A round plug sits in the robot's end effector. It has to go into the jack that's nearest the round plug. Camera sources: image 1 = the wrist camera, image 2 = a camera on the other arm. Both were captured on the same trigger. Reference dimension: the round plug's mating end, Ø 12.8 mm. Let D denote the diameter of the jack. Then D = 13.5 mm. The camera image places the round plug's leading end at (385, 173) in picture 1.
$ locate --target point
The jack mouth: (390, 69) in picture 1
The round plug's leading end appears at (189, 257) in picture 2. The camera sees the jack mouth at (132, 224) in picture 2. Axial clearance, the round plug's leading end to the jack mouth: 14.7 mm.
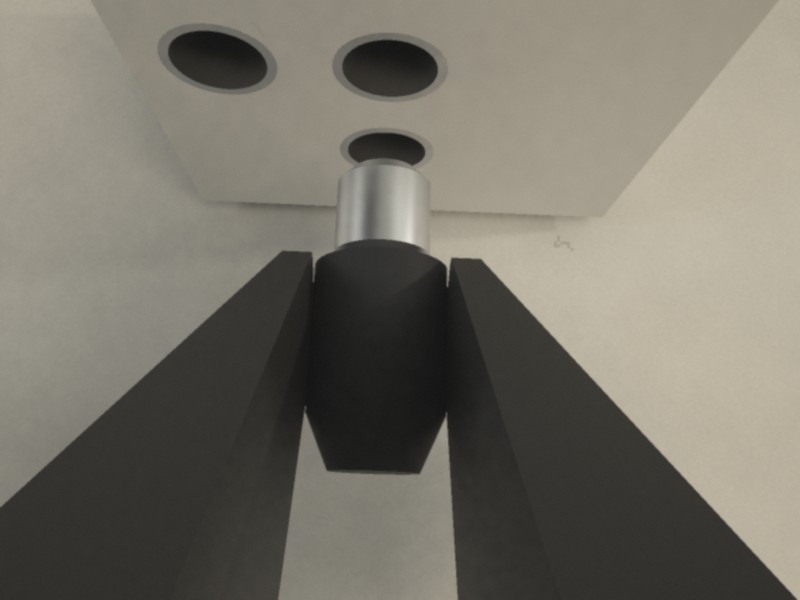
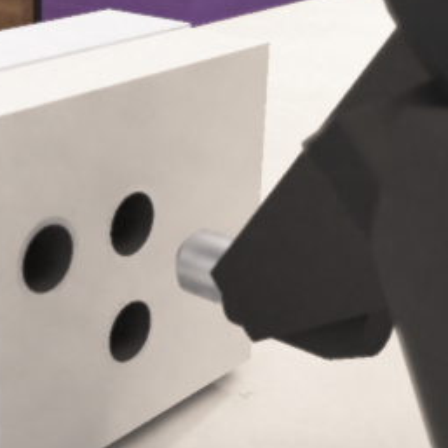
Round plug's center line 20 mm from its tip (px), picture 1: (379, 313)

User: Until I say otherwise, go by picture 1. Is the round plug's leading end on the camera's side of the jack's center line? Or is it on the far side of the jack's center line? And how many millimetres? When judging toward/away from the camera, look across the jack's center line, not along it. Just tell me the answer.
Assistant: 2.8 mm to the far side

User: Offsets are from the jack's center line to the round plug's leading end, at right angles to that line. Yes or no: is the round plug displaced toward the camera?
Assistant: No
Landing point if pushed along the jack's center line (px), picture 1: (388, 81)
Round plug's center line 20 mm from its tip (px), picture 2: (278, 288)

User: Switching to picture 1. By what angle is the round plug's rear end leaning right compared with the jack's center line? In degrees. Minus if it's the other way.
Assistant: 0
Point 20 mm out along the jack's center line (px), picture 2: (213, 251)
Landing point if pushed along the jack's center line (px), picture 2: (131, 237)
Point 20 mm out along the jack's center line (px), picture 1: (385, 201)

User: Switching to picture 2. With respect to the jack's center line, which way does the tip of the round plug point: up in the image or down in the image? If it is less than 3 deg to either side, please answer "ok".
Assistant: ok
